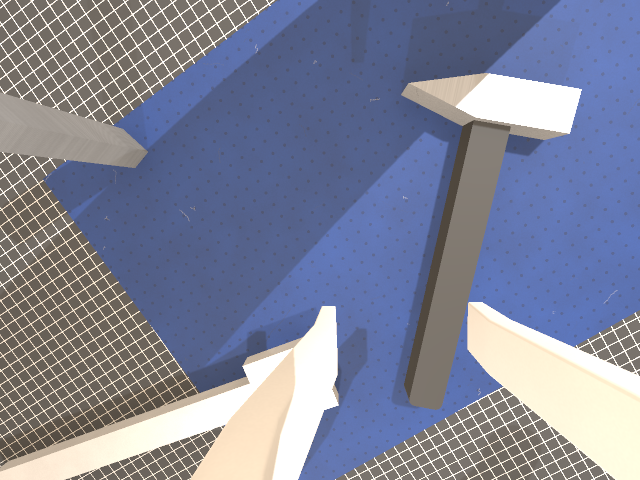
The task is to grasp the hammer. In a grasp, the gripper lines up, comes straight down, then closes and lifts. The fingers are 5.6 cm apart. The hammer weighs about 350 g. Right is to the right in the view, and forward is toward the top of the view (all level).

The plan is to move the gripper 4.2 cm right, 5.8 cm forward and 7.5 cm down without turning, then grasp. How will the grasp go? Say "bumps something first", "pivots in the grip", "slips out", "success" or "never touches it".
success

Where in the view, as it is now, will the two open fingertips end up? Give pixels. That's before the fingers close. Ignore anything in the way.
[405, 194] and [498, 190]
